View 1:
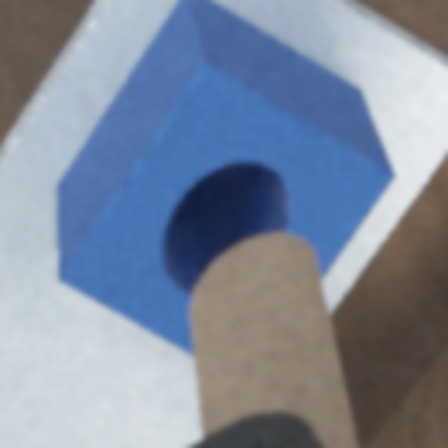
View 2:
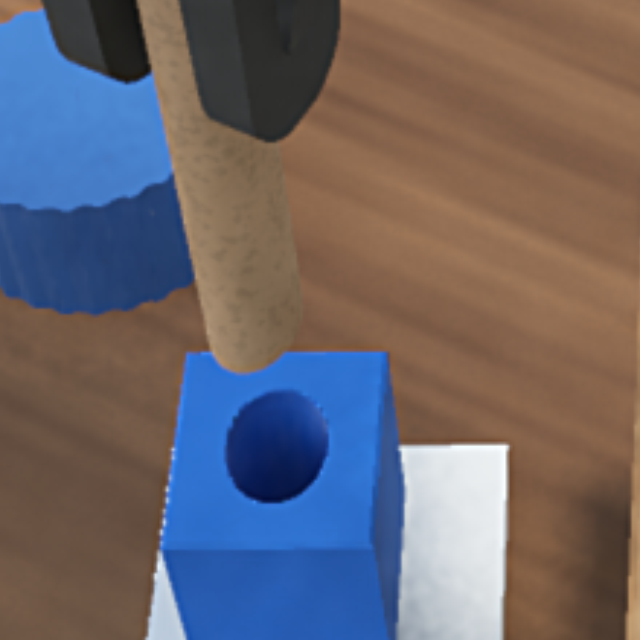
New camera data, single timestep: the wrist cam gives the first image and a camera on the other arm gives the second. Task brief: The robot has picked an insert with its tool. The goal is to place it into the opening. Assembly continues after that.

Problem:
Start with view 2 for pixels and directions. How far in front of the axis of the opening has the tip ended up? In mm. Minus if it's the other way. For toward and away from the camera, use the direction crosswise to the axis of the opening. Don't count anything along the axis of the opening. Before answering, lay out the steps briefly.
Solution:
View 2: tip at (256, 320), opening at (276, 444)
View 1: tip at (253, 290), opening at (226, 230)
Let g be the gap along the axis, d the offset away from view 2's camera, and s the offset to the right in view 2
s ≈ 0.4 mm
In view 2 it looks 10.4 mm out along the axis: 0.62 g + 0.79 d = 10.4
In view 1 it looks 4.6 mm out along the axis: 0.39 g - 0.8 d + 0.46 s = 4.6
Solving: g = 14.7 mm, d = 1.6 mm
=> -1.6
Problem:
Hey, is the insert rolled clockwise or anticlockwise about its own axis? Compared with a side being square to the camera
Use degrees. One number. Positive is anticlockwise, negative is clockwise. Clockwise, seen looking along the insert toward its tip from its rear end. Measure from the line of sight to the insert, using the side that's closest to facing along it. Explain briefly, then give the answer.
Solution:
Across its tip, its midline runs from (213, 312) to (299, 329)
Square to the camera, that would run from (211, 327) to (300, 313)
So it's rolled about 25° clockwise
=> -25
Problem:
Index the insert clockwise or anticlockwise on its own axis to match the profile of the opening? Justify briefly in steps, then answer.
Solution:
Across its tip, its midline runs from (213, 312) to (299, 329)
Matched to the opening, that would run from (211, 319) to (300, 321)
So it's rolled about 13° clockwise
=> Anticlockwise
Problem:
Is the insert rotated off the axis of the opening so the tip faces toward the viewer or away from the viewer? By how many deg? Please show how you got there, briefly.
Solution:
If it were straight, the insert would be seen about 41° from end-on
It's seen about 37° from end-on
Its rear end leans 41 - 37 = 4° toward the viewer, so its tip points away from the viewer
=> Away, 4 degrees
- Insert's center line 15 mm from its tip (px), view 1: (270, 395)
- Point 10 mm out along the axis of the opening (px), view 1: (236, 281)
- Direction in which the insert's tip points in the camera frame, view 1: [0.00, -0.43, 0.90]
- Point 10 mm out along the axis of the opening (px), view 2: (262, 372)
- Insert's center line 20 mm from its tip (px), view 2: (228, 162)
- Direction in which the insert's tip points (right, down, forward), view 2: [-0.03, 0.53, 0.85]
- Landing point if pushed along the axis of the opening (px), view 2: (278, 429)
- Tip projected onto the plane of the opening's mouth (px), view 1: (237, 214)
